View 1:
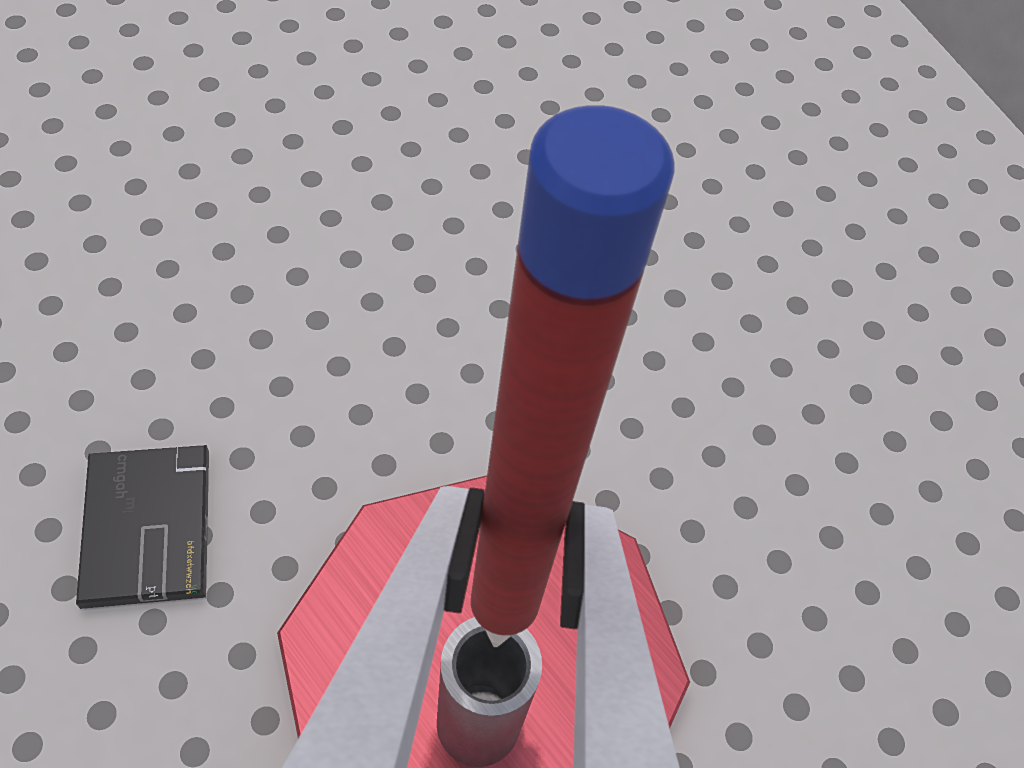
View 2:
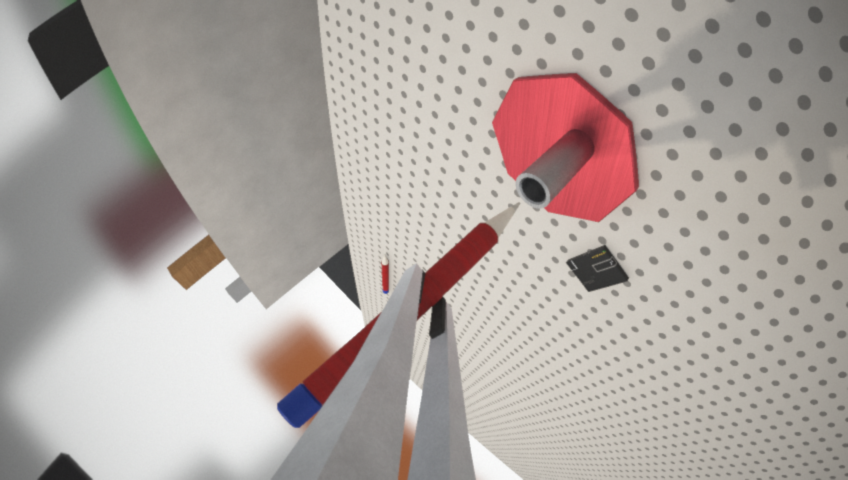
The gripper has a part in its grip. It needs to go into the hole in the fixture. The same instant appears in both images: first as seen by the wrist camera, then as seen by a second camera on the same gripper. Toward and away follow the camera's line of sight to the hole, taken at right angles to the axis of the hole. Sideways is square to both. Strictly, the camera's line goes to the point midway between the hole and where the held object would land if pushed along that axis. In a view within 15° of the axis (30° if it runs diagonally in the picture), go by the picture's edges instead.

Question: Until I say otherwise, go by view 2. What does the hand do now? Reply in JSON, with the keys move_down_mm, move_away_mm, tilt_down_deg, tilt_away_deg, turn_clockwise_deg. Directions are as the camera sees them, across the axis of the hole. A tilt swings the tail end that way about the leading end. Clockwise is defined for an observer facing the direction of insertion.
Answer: {"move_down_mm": 0.3, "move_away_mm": -0.6, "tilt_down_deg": 0, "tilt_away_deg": 0, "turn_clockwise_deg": 0}
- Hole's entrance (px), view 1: [491, 663]
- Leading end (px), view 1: [495, 644]
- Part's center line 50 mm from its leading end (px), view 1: [520, 531]
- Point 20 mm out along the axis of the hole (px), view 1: [499, 629]
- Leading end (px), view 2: [519, 203]
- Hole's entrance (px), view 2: [532, 191]
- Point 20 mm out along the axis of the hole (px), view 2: [506, 216]
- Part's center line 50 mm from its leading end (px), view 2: [439, 278]
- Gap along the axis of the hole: 9.5 mm
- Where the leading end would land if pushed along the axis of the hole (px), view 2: [531, 191]
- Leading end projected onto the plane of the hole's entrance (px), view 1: [492, 659]
